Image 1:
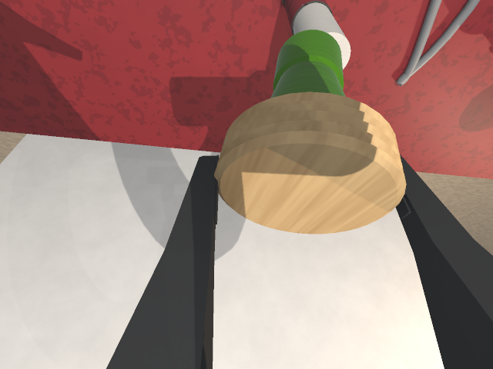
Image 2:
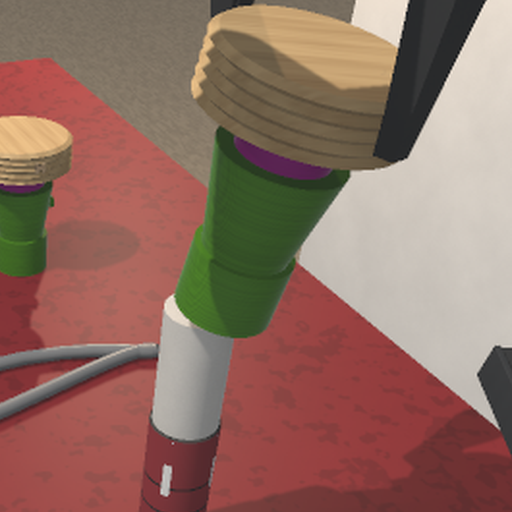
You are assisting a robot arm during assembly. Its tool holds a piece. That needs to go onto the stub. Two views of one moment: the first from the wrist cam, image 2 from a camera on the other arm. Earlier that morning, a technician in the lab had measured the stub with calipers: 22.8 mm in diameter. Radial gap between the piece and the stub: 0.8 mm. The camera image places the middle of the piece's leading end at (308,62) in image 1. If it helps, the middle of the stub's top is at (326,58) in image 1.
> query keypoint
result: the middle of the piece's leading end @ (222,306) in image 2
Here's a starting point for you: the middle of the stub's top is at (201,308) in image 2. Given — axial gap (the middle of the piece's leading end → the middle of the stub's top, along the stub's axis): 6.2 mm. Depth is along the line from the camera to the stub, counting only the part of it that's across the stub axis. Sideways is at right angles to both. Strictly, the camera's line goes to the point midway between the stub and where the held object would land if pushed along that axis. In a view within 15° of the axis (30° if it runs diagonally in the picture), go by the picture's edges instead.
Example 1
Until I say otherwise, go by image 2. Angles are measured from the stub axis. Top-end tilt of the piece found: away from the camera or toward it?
The top end is tilted 3° toward the camera.
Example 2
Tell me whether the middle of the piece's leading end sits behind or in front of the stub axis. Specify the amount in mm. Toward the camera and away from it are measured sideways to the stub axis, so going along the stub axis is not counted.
In front, 7.7 mm
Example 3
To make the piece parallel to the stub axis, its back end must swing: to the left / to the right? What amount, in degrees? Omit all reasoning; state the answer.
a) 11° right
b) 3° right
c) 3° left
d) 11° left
d
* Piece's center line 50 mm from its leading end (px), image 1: (304,140)
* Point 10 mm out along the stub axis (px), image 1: (330,67)
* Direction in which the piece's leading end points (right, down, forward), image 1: [0.15, -0.83, 0.54]
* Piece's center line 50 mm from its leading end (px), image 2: (283,150)
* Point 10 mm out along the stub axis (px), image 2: (205,280)
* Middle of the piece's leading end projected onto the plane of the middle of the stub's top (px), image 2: (219,324)
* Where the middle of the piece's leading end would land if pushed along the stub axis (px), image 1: (306,56)
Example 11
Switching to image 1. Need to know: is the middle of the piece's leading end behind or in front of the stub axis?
In front
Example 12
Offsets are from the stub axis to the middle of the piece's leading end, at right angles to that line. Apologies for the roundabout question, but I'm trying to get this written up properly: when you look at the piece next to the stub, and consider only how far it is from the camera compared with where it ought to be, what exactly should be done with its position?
Move it farther from the camera
